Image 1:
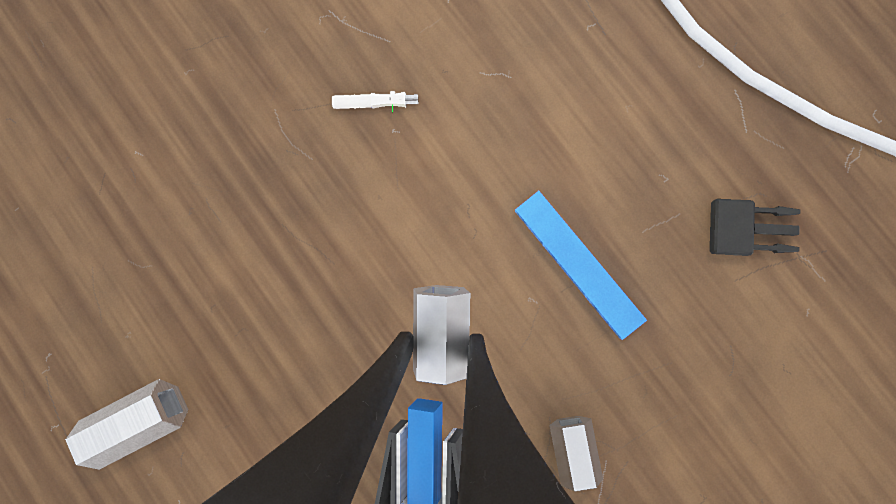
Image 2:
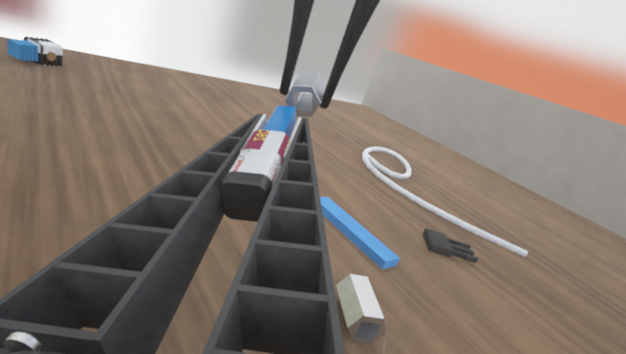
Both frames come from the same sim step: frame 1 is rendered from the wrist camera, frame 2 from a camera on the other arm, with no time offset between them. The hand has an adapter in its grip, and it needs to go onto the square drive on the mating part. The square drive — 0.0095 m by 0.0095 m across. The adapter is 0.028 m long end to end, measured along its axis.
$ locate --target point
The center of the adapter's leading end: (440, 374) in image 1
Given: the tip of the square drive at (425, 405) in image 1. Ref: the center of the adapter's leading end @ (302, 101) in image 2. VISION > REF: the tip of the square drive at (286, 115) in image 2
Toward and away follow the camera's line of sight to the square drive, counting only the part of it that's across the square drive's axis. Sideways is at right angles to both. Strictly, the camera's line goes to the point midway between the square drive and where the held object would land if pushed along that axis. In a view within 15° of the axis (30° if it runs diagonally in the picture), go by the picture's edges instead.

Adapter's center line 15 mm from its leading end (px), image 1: (440, 330)
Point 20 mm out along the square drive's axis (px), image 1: (425, 348)
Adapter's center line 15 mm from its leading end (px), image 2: (306, 92)
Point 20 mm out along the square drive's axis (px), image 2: (292, 101)
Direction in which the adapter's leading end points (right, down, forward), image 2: [-0.12, 0.52, -0.85]
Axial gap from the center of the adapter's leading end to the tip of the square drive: 12.7 mm
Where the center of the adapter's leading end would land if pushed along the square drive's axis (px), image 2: (298, 110)
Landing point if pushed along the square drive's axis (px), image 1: (439, 411)
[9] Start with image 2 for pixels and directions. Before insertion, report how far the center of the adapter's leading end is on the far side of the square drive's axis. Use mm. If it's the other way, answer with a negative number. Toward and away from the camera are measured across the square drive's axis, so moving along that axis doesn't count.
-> -5.2
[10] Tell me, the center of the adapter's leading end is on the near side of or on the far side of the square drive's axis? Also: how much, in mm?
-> 5.2 mm to the near side
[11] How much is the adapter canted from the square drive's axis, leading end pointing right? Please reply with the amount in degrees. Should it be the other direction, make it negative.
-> 0
